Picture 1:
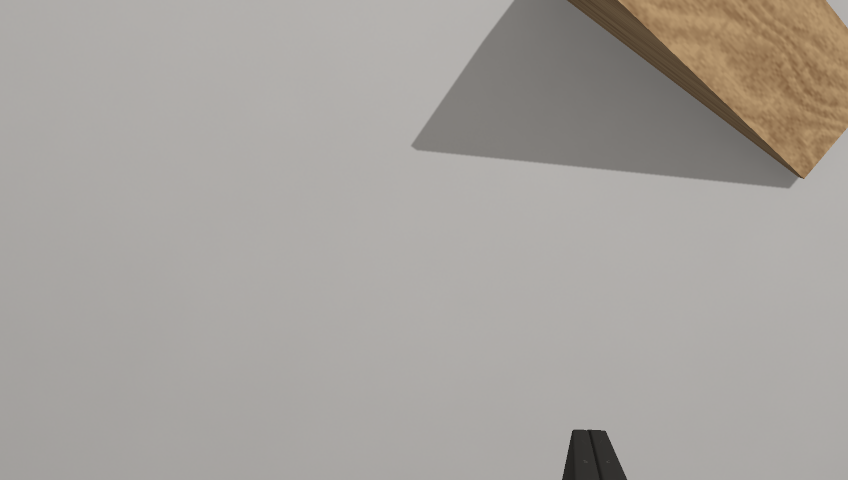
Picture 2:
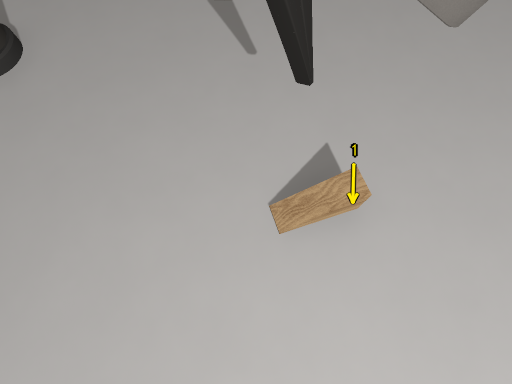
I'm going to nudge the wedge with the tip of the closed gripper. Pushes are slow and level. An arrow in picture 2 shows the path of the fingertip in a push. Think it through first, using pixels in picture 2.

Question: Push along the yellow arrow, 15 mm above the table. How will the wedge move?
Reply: Center of mass: [327, 199]
Path: [353, 164] to [352, 202]
Looking along the push, its line passes 26 mm left of the center of mass.
Pushing on the left turns it clockwise.
Answer: It slides, and turns clockwise by about 25° (seen from above).
